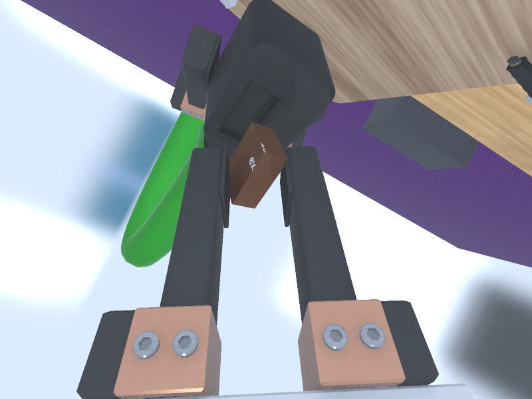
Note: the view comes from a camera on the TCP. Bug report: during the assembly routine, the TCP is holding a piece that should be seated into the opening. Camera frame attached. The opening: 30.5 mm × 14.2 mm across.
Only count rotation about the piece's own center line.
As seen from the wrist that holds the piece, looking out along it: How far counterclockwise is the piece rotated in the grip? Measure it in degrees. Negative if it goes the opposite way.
-29
